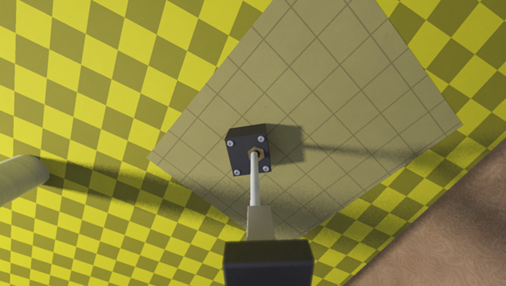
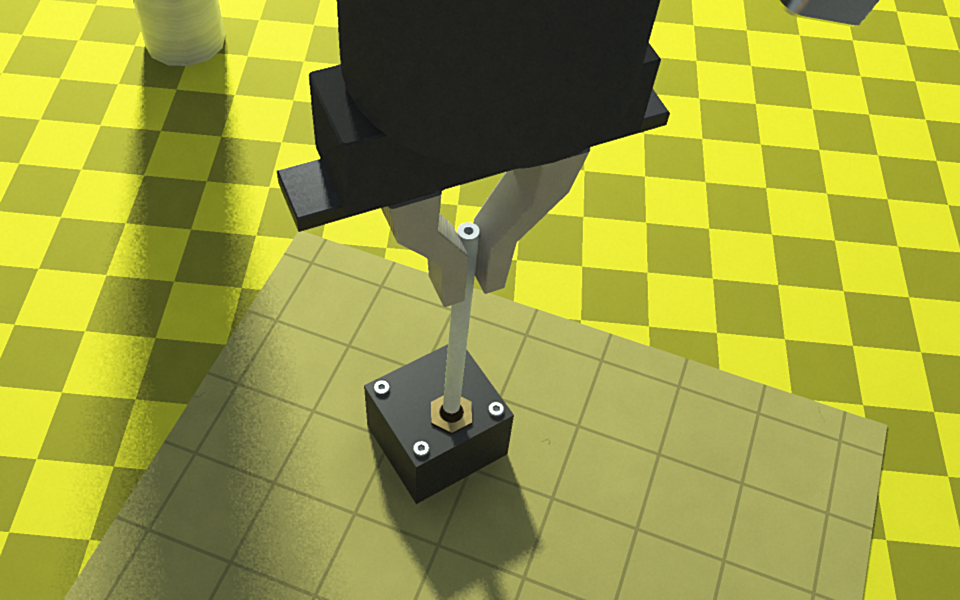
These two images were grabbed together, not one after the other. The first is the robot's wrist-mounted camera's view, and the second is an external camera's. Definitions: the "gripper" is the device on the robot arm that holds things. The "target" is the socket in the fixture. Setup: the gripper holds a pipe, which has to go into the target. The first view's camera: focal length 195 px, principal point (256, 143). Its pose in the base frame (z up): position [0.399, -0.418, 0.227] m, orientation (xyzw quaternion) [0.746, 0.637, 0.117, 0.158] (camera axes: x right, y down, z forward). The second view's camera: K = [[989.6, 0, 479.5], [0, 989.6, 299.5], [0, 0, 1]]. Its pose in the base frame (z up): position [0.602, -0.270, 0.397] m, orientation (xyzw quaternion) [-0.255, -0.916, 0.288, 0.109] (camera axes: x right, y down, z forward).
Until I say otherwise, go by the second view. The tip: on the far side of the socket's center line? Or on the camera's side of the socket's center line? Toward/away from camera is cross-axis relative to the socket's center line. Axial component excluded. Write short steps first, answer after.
The second view: tip at (451, 405), socket at (451, 411)
The first view: tip at (254, 154), socket at (256, 154)
Let g be the gap along the axis, d the offset away from the second view's camera, and s the offset to the right in the second view
s ≈ -0.2 mm
In the second view it looks 2.6 mm out along the axis: 0.49 g + 0.87 d = 2.6
In the first view it looks 0.2 mm out along the axis: 0.43 g - 0.33 d - 0.84 s = 0.2
Solving: g = 1.7 mm, d = 2.1 mm
So: far side

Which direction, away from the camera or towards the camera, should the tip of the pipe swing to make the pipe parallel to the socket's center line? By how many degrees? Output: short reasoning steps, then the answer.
Tip at (451, 405)
50 mm back along its center line: (457, 343)
If it were straight, that would be at (455, 339)
The difference has a component of 4.6 px towards the camera
At about 2.24 px/mm, that's 4.6 / 2.24 = 2.1 mm
Its rear end leans asin(2.1 / 50) = 2° that way, so its tip points away from the camera
So: 2° towards

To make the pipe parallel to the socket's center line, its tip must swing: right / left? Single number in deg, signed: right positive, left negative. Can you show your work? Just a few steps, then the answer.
Tip at (451, 405)
50 mm back along its center line: (457, 343)
If it were straight, that would be at (455, 339)
The difference has a component of 2.5 px right
At about 2.68 px/mm, that's 2.5 / 2.68 = 0.9 mm
Its rear end leans asin(0.9 / 50) = 1° that way, so its tip points left
So: 1
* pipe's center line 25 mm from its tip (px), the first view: (254, 165)
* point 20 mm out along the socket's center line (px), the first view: (255, 163)
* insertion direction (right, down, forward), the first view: [0.03, -0.38, 0.92]
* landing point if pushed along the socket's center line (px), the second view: (451, 407)
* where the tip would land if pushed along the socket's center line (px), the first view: (254, 153)
